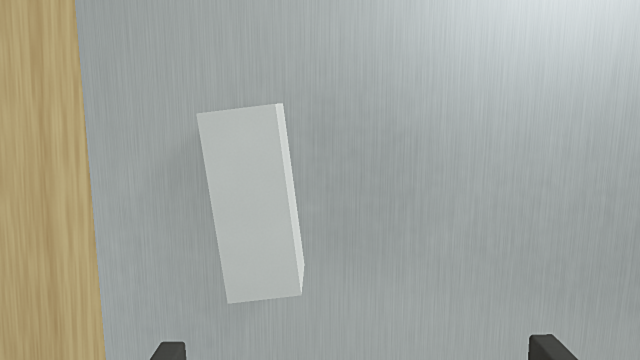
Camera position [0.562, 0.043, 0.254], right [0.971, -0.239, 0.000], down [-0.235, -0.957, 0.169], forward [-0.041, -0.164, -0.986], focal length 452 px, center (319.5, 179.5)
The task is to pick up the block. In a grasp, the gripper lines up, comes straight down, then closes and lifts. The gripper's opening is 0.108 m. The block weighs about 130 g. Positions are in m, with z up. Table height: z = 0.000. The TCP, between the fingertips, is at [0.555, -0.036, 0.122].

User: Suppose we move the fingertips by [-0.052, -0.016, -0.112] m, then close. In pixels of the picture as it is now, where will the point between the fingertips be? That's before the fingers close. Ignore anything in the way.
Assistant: [258, 292]

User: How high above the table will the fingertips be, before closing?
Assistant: 0.010 m

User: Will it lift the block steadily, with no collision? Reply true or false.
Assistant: false

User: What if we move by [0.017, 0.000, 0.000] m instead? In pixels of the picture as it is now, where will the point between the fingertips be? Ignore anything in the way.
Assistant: [408, 342]

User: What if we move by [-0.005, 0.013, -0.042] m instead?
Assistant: [330, 271]

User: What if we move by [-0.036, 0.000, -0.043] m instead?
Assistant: [262, 317]
